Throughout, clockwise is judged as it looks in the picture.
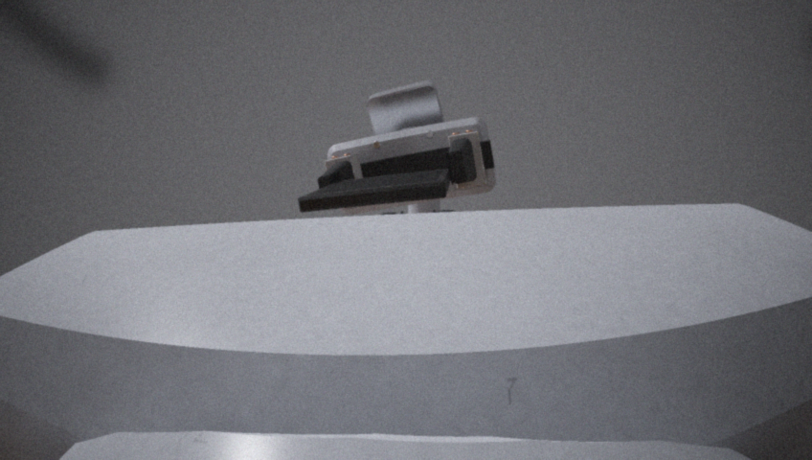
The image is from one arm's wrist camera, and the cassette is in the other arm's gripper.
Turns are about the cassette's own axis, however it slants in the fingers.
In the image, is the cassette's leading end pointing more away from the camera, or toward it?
toward
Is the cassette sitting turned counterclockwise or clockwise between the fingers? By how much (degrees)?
clockwise, 4°
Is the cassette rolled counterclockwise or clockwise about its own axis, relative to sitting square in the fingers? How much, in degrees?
clockwise, 4°
